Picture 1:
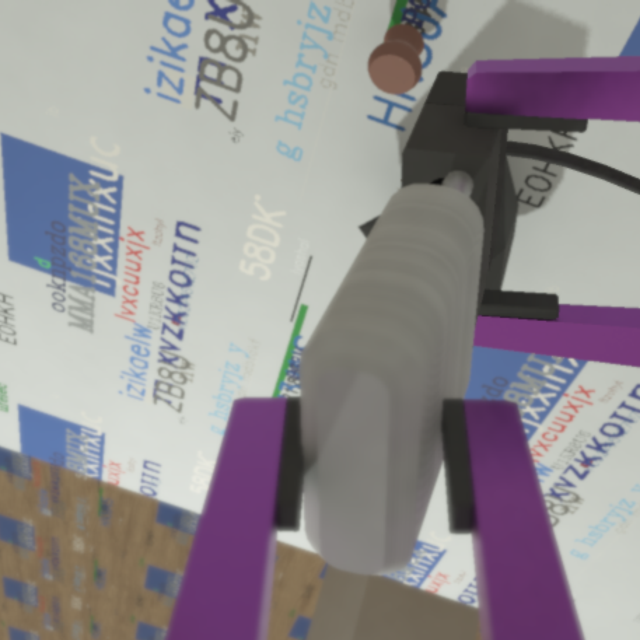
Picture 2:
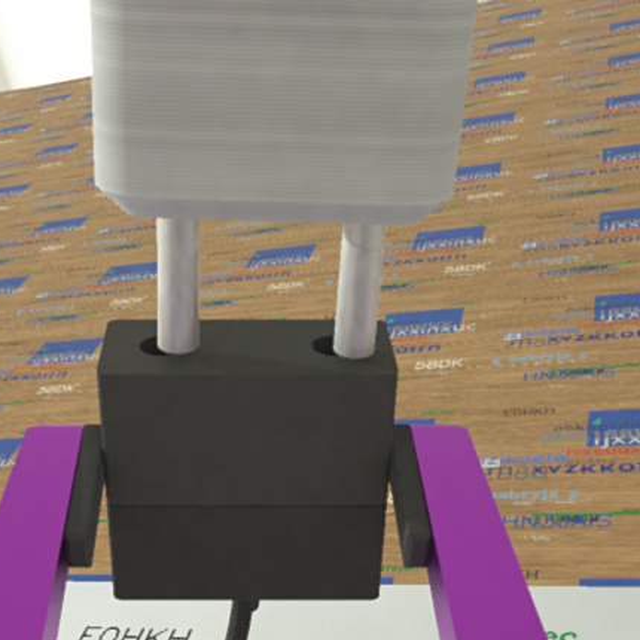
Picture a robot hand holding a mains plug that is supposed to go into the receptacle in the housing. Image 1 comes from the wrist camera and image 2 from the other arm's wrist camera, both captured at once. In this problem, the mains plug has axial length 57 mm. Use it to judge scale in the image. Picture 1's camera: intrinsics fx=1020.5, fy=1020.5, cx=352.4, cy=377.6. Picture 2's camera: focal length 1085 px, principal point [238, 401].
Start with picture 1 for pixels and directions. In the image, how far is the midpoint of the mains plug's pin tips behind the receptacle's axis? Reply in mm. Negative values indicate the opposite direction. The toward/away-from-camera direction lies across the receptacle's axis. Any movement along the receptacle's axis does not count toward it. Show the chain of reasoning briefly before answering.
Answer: Picture 1: tip at [455, 239], receptacle at [439, 247]
Picture 2: tip at [265, 351], receptacle at [247, 345]
Let g be the gap along the axis, d the offset away from picture 1's camera, and s the offset to the right in picture 1
s ≈ 1.9 mm
In picture 1 it looks -1.8 mm out along the axis: 0.52 g + 0.85 d - 0.01 s = -1.8
In picture 2 it looks -0.6 mm out along the axis: 0.89 g + 0.09 d - 0.45 s = -0.6
Solving: g = 0.5 mm, d = -2.4 mm
Final answer: -2.4
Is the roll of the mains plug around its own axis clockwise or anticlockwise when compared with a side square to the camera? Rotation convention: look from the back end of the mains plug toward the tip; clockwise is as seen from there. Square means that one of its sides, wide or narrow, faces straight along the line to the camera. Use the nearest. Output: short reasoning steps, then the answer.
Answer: Across its tip, its midline runs from [441, 237] to [468, 241]
Square to the camera, that would run from [442, 234] to [467, 244]
So it's rolled about 17° anticlockwise
Final answer: anticlockwise
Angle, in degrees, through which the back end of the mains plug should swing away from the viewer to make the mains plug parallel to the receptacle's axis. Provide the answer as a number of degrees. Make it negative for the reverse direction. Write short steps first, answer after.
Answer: If it were straight, the mains plug would be seen about 31° from end-on
It's seen about 30° from end-on
Its back end leans 31 - 30 = 1° toward the viewer, so its tip points away from the viewer
Final answer: 1
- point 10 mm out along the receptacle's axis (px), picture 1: [428, 280]
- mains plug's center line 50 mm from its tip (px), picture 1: [369, 438]
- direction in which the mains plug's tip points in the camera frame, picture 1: [0.28, -0.57, 0.77]
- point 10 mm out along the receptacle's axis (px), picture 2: [247, 261]
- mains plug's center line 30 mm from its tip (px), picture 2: [279, 66]
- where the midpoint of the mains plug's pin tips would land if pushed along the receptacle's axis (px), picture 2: [265, 355]
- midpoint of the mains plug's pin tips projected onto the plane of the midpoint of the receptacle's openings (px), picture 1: [455, 237]
